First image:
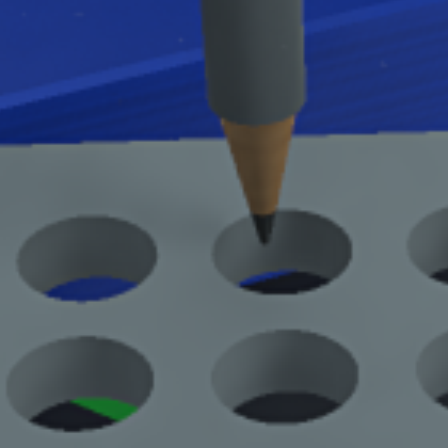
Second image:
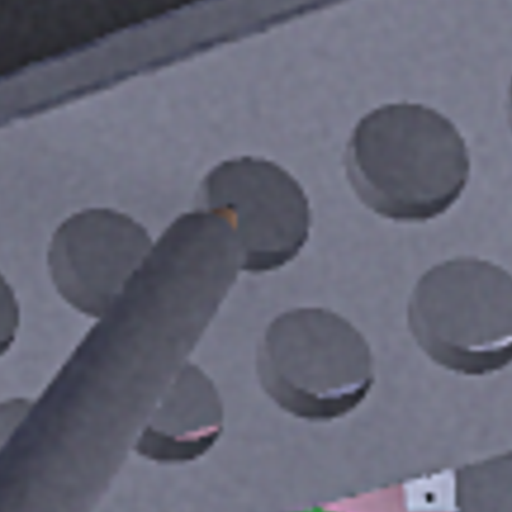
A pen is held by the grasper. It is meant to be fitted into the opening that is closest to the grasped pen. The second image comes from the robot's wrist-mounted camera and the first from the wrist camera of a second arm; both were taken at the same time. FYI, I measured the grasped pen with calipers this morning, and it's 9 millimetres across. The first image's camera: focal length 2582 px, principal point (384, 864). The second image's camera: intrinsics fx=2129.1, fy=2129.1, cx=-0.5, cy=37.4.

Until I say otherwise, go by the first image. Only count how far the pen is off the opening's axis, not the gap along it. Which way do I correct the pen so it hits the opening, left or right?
right
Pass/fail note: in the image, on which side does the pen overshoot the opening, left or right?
Left
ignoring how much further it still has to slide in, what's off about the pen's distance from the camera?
it's too far
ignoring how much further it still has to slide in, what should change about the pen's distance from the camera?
make it closer
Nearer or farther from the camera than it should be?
farther
